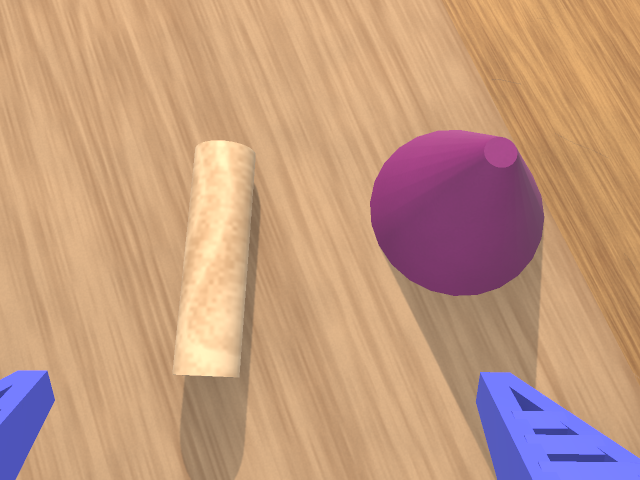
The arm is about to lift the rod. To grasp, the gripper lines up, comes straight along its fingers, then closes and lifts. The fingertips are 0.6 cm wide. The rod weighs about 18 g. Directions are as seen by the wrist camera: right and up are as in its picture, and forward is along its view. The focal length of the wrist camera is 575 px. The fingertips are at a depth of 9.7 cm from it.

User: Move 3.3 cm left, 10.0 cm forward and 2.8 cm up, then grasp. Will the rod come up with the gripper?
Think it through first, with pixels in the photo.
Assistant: Open fingertips: (90, 231) and (299, 231)
Their height above the table: 1.5 cm
Way in: clear.
The fingers overlap it by 1.1 cm from their tips.
Width at the pads: 2.0 cm
Once gripped, the pads press on it about 10° from head-on.
Weight: about 18 g
Center of mass: (216, 259)
The pads can hold that.
Answer: Yes.

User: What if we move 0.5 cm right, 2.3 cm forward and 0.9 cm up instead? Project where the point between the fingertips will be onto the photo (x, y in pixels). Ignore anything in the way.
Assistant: (296, 317)

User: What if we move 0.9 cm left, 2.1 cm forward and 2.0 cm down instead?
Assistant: (232, 455)

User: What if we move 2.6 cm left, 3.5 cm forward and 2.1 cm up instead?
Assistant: (166, 256)

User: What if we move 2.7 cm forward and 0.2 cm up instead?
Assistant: (276, 344)
